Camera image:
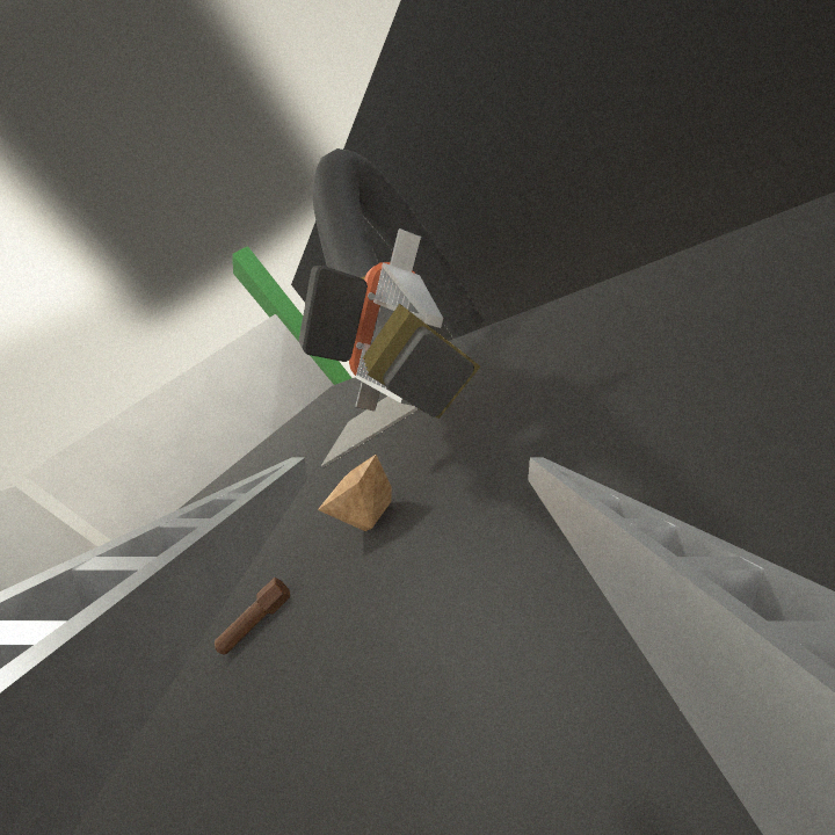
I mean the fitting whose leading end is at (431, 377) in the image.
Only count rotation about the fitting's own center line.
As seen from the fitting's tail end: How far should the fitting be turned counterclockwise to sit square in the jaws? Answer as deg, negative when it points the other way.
-19

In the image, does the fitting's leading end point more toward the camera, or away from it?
Toward

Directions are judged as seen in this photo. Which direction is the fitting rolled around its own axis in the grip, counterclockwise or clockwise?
Clockwise
